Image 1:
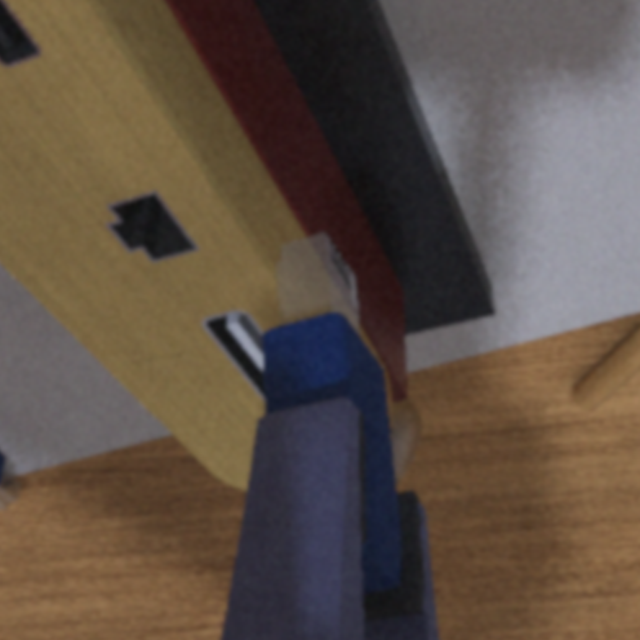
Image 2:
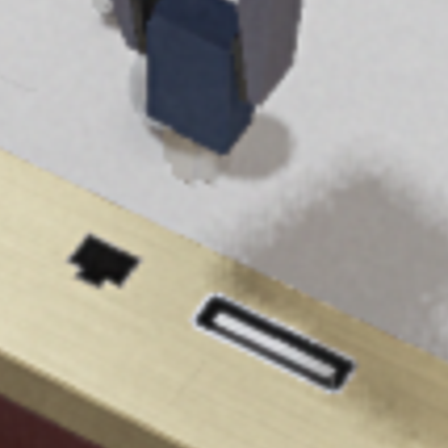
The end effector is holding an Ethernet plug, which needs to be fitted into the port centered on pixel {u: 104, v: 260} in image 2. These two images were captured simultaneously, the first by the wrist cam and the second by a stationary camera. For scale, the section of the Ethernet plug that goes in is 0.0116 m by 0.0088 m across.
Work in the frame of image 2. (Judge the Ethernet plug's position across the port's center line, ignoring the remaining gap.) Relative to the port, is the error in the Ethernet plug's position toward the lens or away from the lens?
Away from the lens
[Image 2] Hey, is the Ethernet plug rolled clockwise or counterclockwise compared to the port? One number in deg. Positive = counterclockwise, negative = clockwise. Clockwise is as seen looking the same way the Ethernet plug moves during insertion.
0
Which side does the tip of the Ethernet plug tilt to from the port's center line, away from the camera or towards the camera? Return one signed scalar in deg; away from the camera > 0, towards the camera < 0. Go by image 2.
3
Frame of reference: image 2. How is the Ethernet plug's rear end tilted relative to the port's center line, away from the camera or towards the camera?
Towards
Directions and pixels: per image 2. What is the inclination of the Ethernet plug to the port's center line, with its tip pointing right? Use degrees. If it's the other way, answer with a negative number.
-6
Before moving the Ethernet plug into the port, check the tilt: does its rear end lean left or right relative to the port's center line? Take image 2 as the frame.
Right
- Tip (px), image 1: [318, 259]
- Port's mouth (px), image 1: [154, 228]
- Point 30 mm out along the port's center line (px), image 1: [129, 395]
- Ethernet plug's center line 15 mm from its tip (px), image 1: [325, 350]
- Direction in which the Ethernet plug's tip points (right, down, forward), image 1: [-0.07, -0.88, 0.46]
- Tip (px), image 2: [196, 162]
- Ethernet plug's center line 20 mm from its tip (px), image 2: [200, 101]
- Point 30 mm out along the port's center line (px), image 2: [84, 167]
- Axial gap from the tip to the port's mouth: 8.1 mm
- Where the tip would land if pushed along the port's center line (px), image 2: [200, 187]
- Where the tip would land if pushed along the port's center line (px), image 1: [319, 218]
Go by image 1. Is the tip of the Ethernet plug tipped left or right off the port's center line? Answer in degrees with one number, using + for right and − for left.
-5
